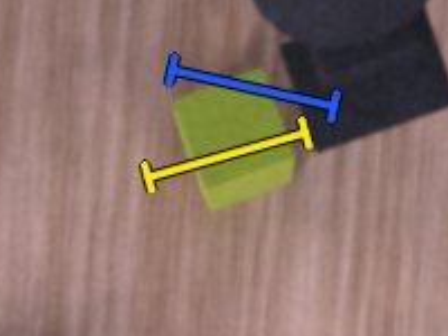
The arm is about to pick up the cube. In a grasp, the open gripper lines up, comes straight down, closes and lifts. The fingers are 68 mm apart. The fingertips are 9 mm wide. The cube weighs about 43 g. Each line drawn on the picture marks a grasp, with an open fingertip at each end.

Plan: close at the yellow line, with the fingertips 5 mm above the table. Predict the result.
It's held firmly, and lifts cleanly.
